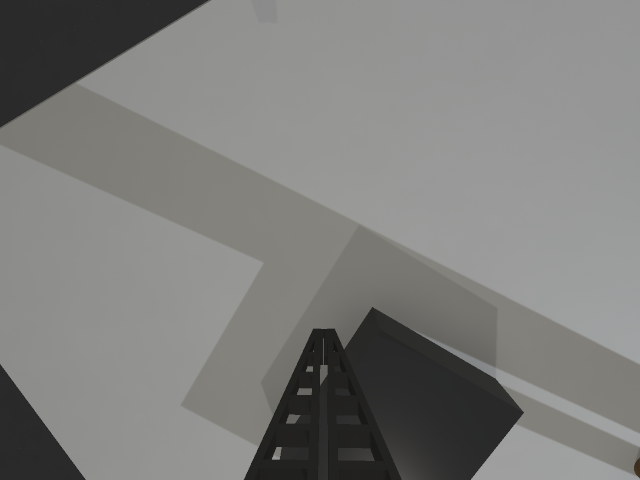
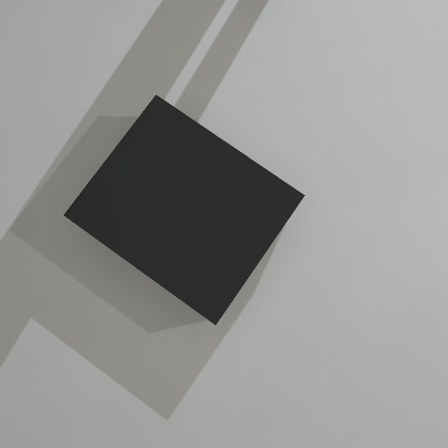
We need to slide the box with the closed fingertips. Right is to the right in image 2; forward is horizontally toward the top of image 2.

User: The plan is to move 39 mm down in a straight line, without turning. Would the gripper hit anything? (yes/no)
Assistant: no
